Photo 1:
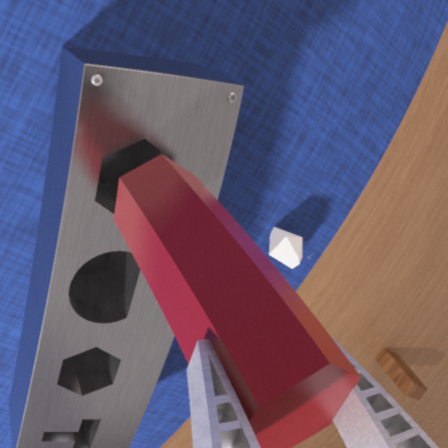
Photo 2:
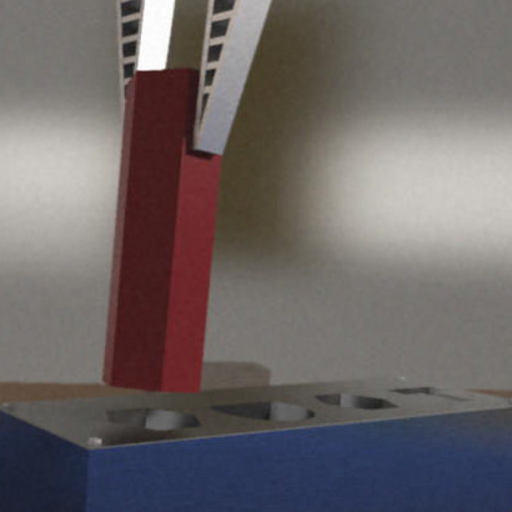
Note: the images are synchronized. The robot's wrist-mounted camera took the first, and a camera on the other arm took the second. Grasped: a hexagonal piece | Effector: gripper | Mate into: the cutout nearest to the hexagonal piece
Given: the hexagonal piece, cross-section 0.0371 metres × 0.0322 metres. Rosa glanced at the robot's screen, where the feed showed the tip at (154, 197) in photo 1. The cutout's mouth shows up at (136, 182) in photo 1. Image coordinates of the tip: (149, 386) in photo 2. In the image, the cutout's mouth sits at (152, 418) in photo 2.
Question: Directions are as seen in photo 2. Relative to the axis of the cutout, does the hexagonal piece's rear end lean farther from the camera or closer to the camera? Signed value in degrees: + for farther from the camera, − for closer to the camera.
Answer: 5
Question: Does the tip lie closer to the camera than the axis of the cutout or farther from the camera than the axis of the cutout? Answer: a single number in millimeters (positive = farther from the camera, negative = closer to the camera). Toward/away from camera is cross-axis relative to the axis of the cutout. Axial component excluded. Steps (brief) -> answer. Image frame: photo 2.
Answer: Photo 2: tip at (149, 386), cutout at (152, 418)
Photo 1: tip at (154, 197), cutout at (136, 182)
Let g be the gap along the axis, d the offset away from photo 2's camera, and s the offset to the right in photo 2
s ≈ -1.7 mm
In photo 2 it looks 11.4 mm out along the axis: 0.98 g + 0.21 d = 11.4
In photo 1 it looks 9.1 mm out along the axis: 0.49 g + 0.87 d + 0.12 s = 9.1
Solving: g = 10.6 mm, d = 4.7 mm
Answer: 4.7
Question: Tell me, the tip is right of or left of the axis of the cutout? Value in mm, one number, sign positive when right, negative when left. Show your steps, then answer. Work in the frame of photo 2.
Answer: Tip at (149, 386), cutout at (152, 418)
Gap along the axis ≈ 10.7 mm
Pushed straight in, it lands at (148, 415)
Its miss has a component of 4.8 px left
Scale that way ≈ 2.78 px/mm
Offset = 4.8 / 2.78 = 1.7 mm
Answer: -1.7
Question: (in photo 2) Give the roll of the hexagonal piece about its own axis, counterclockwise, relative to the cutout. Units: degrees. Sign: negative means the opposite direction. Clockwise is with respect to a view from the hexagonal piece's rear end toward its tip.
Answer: 5
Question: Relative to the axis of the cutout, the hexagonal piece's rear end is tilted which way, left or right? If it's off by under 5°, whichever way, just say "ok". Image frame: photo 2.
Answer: ok
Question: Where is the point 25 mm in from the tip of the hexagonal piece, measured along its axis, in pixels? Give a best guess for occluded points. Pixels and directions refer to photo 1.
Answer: (178, 231)
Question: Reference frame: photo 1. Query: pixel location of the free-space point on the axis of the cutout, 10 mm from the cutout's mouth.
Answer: (143, 192)
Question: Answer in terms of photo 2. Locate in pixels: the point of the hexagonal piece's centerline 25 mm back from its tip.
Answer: (155, 318)
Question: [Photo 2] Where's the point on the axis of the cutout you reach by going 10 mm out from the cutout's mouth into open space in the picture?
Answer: (154, 391)
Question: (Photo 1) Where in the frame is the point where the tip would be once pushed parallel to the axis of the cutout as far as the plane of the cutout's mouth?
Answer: (146, 186)
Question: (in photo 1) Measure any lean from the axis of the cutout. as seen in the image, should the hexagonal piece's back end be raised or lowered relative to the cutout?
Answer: it should be raised.
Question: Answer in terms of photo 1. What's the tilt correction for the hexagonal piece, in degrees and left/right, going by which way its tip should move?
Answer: 3° right
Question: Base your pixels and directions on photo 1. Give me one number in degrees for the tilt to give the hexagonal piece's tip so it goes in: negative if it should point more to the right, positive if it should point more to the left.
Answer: -3°
